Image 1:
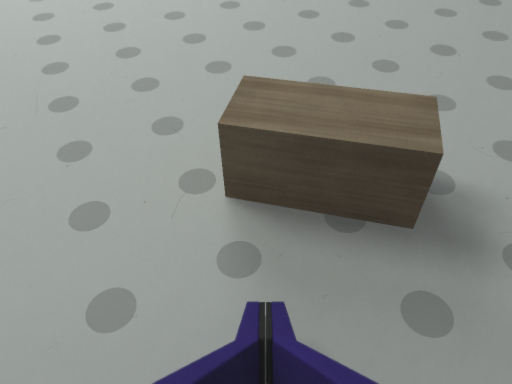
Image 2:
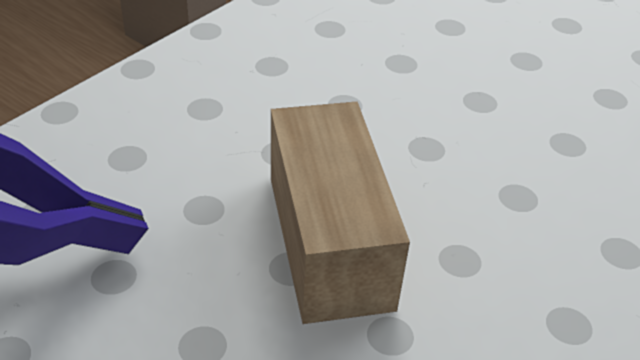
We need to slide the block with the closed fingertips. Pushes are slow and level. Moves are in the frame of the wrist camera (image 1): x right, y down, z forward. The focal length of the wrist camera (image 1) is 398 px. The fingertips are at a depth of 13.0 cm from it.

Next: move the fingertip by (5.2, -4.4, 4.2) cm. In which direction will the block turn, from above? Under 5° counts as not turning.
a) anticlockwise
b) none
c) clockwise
a
